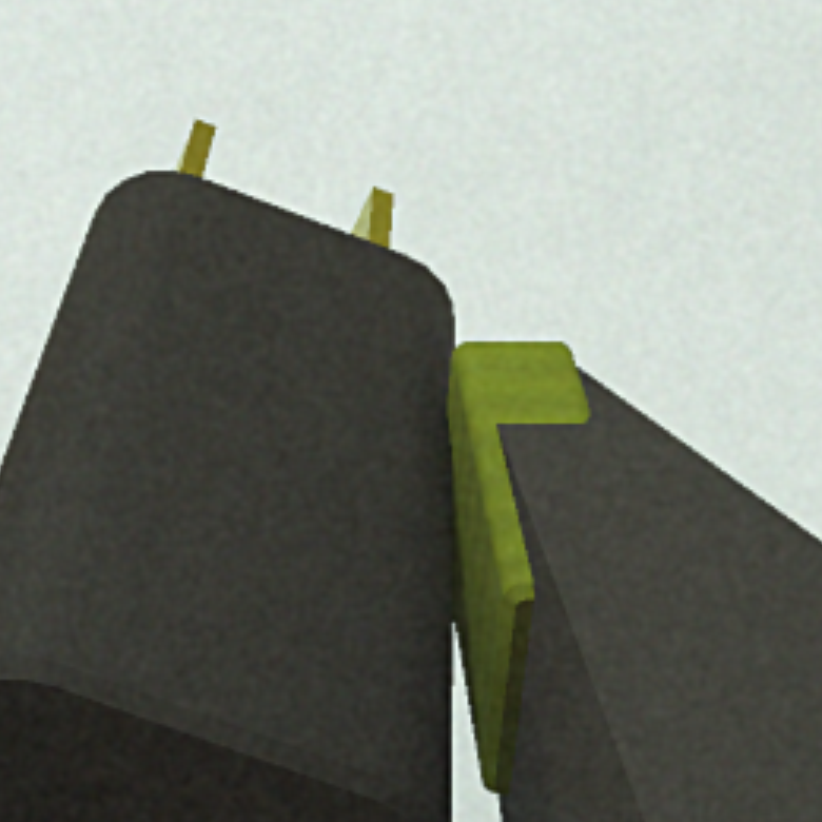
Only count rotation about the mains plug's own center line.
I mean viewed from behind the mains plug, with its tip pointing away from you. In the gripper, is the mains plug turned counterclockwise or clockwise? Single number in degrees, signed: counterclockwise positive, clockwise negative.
-20
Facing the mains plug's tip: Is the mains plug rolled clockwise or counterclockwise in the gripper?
counterclockwise
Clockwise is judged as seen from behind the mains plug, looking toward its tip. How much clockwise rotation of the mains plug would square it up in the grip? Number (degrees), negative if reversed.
-20
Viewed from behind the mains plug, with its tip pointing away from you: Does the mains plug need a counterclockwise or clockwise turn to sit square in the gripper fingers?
counterclockwise
